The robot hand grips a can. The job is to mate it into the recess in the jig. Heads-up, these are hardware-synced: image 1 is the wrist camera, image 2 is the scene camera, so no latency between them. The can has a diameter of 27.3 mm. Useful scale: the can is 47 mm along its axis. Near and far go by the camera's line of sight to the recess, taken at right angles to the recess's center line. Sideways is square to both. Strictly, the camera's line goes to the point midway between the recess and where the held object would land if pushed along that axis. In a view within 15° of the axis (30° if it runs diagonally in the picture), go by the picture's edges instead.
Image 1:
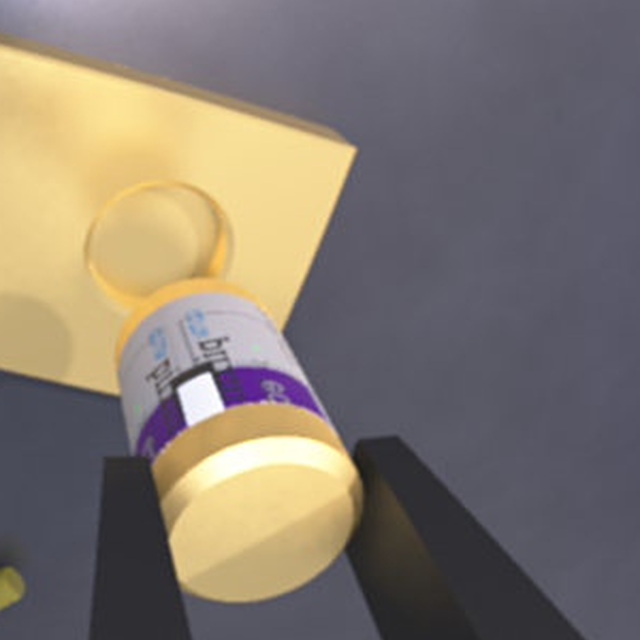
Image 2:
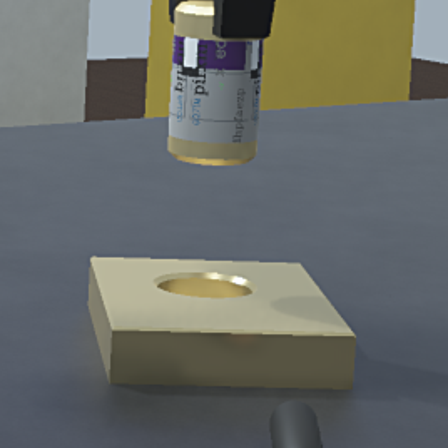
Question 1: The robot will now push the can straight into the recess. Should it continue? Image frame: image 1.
Yes. It's lined up and straight, so slide it straight in.
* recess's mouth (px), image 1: [159, 253]
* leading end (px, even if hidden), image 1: [193, 346]
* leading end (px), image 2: [211, 158]
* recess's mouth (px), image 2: [205, 284]
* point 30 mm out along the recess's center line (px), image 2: [210, 189]
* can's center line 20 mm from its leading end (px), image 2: [215, 93]
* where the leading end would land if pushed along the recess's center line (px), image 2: [204, 285]
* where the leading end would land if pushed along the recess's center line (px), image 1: [157, 251]
